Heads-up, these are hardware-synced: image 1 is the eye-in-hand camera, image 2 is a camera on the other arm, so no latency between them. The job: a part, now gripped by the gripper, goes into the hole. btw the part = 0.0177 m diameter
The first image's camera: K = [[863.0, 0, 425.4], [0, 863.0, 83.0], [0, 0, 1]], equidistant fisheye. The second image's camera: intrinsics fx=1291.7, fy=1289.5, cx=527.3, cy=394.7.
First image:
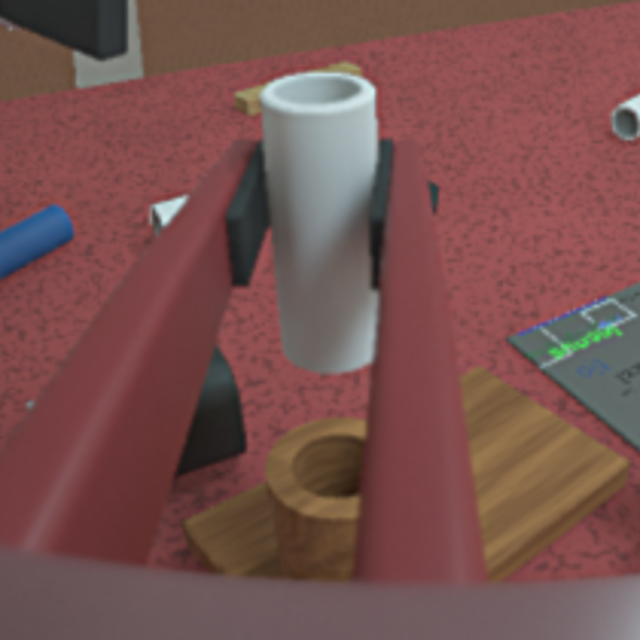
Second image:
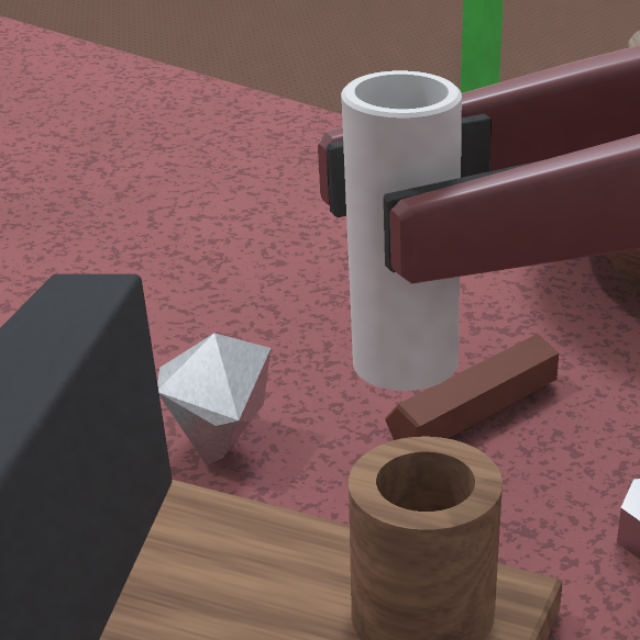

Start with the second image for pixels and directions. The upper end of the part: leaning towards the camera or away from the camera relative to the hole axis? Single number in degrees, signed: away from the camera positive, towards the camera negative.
-1
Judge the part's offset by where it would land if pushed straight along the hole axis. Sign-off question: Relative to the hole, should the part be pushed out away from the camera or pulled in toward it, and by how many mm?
Out away from the camera, 2.1 mm
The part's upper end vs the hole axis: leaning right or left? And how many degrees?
1 deg left
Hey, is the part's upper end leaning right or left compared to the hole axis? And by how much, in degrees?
1 deg left
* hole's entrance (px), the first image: (338, 465)
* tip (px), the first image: (331, 343)
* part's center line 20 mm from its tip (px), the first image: (325, 245)
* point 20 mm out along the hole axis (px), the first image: (332, 387)
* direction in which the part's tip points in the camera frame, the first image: [0.00, 0.95, 0.32]
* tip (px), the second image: (405, 361)
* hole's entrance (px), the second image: (425, 480)
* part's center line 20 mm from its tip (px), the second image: (404, 255)
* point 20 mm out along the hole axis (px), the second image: (427, 388)
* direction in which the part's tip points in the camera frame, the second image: [-0.04, 0.82, 0.57]
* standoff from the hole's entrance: 26.8 mm
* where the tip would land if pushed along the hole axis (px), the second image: (404, 487)
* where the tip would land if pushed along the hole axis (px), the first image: (339, 450)
